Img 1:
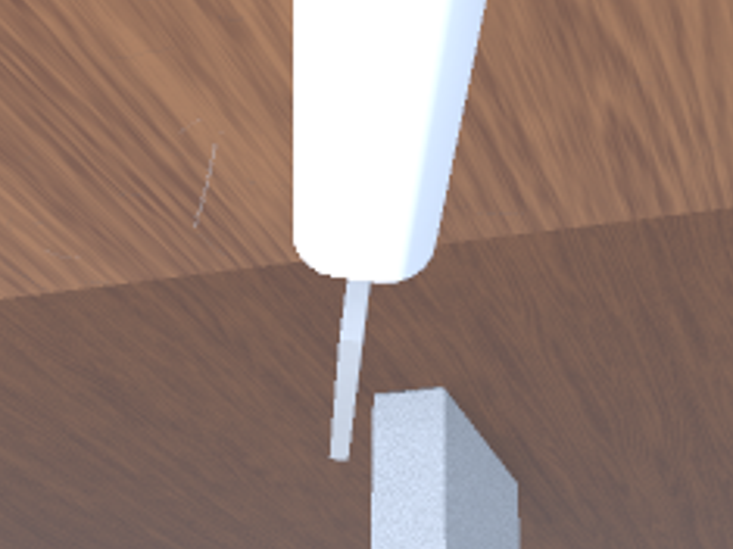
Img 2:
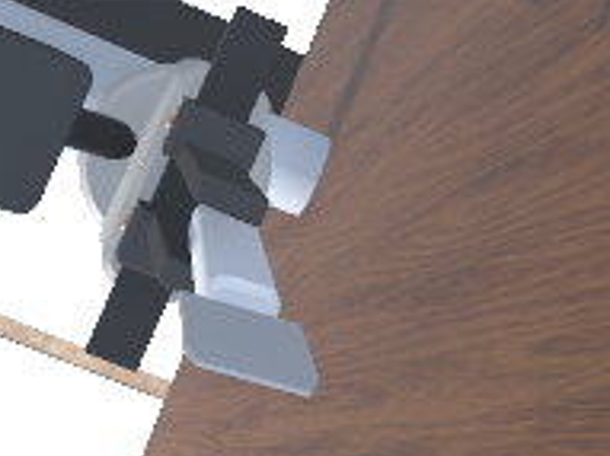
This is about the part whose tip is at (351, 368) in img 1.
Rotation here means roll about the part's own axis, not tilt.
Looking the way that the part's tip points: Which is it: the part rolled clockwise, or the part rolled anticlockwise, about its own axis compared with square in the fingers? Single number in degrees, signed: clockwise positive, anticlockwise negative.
+6
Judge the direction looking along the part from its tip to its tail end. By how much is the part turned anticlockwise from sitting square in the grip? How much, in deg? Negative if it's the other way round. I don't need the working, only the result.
+6
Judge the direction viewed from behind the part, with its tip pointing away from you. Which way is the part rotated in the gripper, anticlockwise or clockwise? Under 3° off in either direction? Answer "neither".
clockwise
